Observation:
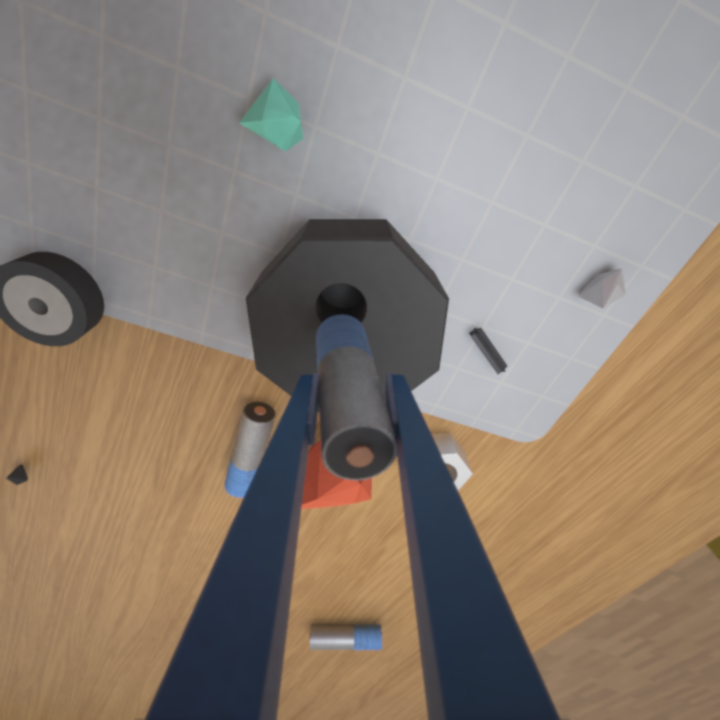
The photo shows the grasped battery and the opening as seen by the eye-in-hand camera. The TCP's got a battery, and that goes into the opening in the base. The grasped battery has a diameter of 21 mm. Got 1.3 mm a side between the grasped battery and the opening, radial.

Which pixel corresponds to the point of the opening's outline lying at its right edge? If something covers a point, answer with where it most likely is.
x=367, y=309

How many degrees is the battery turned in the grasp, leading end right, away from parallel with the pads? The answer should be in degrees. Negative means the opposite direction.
-6

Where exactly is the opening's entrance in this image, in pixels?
x=341, y=308

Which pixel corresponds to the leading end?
x=340, y=337

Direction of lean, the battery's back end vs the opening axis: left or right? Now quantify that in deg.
6 deg right

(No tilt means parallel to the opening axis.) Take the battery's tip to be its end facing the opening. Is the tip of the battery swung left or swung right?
It's swung left.

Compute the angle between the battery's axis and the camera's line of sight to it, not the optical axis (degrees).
27

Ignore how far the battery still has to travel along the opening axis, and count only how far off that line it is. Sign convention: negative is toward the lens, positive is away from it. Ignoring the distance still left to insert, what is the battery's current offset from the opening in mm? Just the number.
5.5

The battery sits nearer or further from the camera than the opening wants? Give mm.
Further, 5.5 mm.

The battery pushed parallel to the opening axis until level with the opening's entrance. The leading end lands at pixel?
x=341, y=319

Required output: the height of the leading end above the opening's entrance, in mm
18.1

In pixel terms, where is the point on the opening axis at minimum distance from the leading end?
x=340, y=325
